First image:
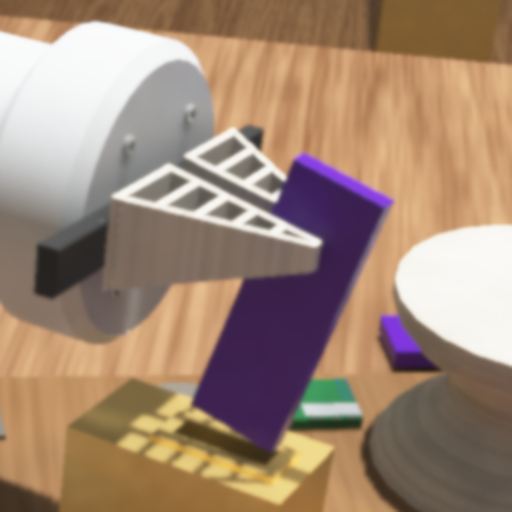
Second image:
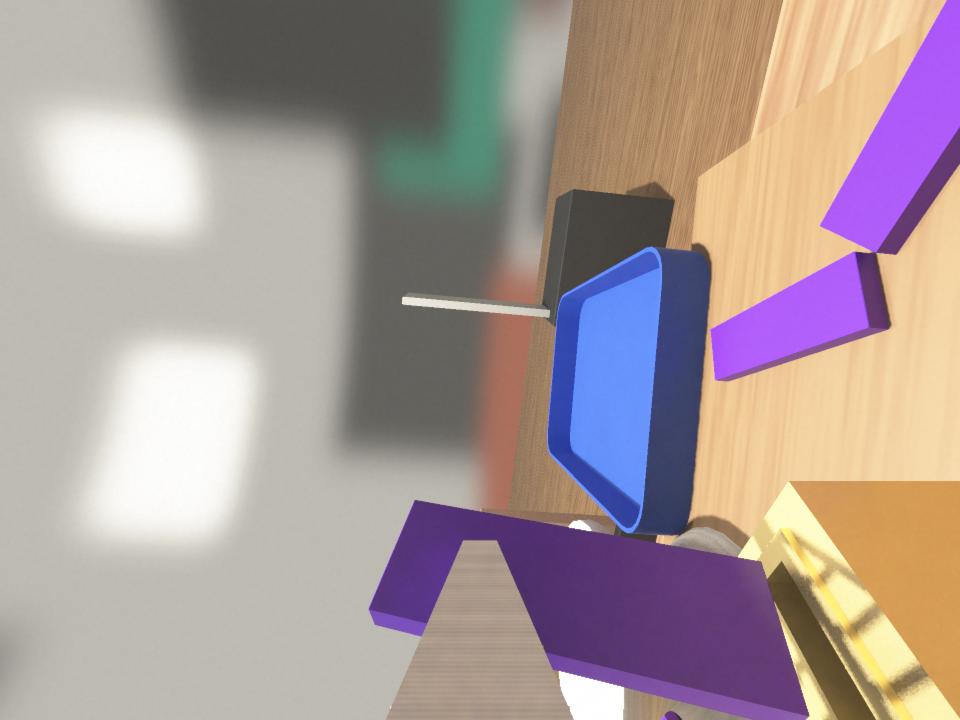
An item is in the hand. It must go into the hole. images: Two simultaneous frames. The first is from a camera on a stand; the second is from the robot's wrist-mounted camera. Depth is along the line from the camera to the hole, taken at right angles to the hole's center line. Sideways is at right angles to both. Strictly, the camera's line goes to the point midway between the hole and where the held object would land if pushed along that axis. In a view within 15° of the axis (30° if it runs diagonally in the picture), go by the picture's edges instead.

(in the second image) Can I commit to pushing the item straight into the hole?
No. Tilt the item's rear end 11 degrees down in the image and 7 degrees towards the camera, pivoting on its tip. Move the item 1.9 mm down in the image and 0.9 mm towards the camera. Then slide it straight in.
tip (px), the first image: (235, 425)
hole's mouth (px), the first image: (225, 442)
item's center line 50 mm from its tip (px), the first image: (303, 270)
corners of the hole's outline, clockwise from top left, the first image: (172, 432), (187, 419), (279, 451), (265, 465)
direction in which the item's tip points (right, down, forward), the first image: [-0.32, 0.81, 0.50]
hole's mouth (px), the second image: (816, 648)
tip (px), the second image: (776, 636)
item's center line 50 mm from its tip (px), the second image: (512, 581)
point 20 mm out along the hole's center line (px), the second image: (707, 648)
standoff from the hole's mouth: 6.0 mm
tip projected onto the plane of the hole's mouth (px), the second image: (808, 636)
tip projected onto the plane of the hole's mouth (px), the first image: (232, 444)
